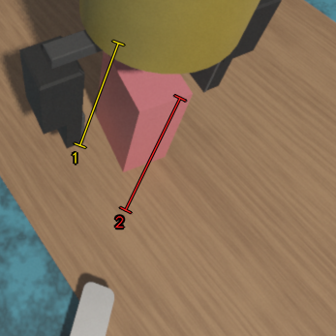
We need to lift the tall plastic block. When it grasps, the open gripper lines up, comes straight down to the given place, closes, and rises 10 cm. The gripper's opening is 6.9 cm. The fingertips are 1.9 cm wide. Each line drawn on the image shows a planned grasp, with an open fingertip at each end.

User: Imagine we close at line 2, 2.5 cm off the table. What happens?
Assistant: It slips out as the fingers close.
